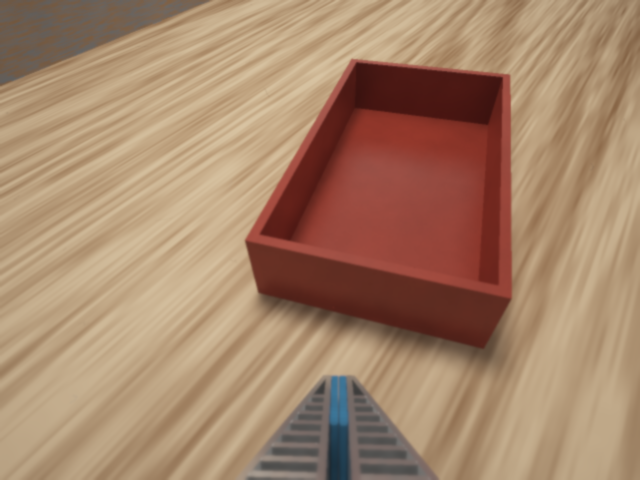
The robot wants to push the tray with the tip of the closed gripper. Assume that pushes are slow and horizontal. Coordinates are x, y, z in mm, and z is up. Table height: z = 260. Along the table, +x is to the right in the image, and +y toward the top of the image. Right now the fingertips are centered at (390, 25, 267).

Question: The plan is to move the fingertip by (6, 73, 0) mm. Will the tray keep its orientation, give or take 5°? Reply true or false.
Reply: false

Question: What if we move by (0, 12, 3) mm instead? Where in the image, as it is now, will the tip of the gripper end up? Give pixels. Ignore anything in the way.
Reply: (337, 362)
